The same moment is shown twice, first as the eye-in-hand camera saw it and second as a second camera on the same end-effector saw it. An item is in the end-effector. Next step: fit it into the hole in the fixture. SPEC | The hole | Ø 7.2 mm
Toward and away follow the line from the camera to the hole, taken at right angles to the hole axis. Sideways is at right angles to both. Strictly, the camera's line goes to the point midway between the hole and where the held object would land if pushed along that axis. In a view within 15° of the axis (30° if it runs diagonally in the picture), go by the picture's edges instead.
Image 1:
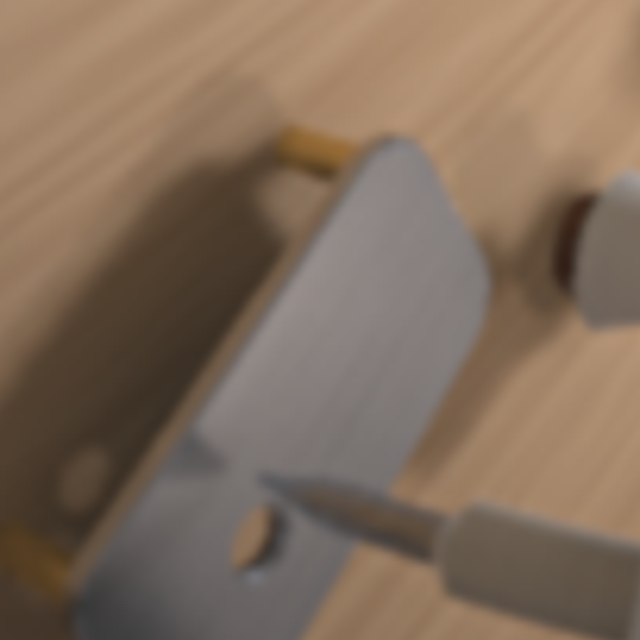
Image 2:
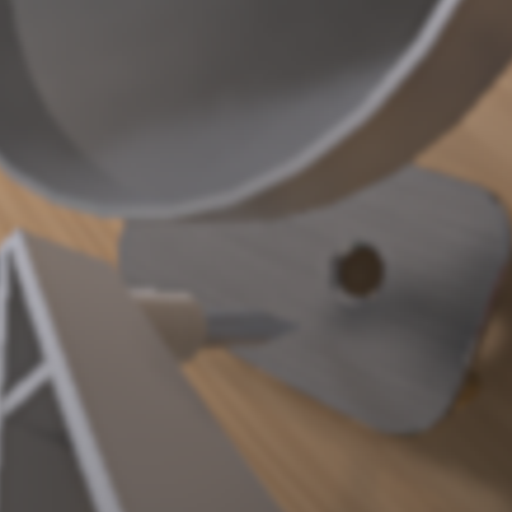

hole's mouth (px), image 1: (261, 542)
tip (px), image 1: (258, 477)
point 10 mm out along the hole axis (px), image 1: (350, 581)
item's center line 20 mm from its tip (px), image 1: (458, 547)
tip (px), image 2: (297, 326)
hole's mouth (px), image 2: (356, 272)
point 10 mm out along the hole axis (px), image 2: (306, 277)
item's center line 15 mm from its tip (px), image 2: (213, 329)
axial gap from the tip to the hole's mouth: 2.2 mm
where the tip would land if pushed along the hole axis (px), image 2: (308, 325)
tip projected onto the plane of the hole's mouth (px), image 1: (239, 469)

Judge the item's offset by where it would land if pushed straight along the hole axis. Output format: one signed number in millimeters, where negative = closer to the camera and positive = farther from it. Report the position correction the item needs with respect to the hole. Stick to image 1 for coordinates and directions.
8.4

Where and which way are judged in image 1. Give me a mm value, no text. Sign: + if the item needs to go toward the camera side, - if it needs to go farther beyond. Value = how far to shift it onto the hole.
-8.4

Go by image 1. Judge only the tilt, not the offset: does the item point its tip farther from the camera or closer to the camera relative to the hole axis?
closer
